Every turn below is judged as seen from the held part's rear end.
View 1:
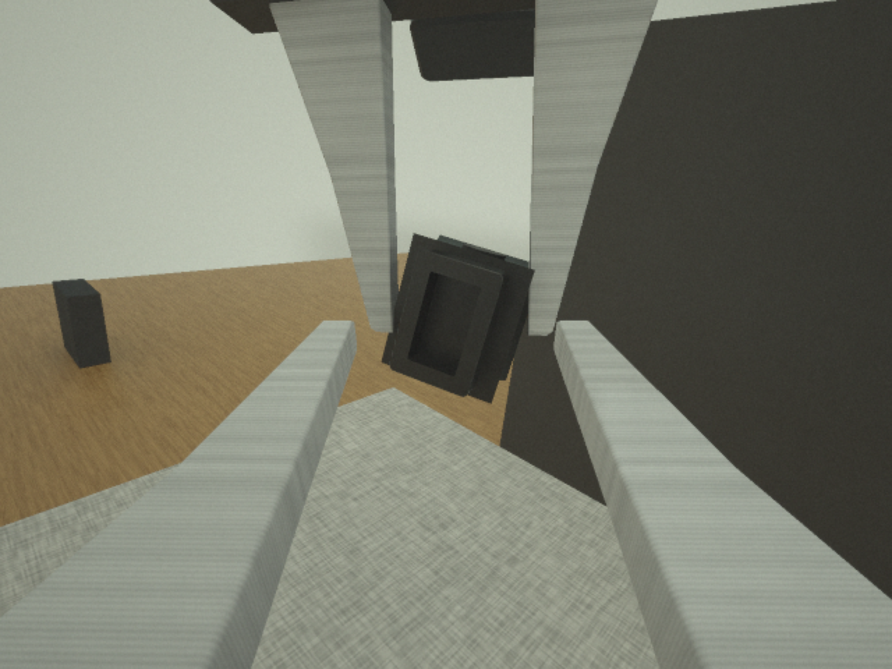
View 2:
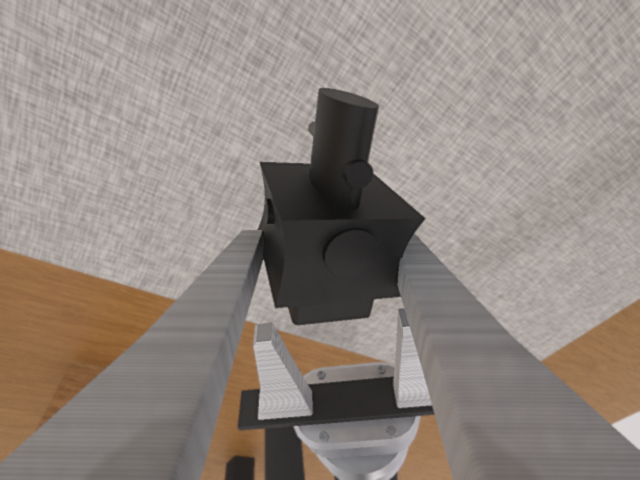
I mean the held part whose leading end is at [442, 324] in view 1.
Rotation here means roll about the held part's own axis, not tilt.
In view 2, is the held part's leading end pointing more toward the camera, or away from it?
Away
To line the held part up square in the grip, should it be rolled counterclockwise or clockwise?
Clockwise
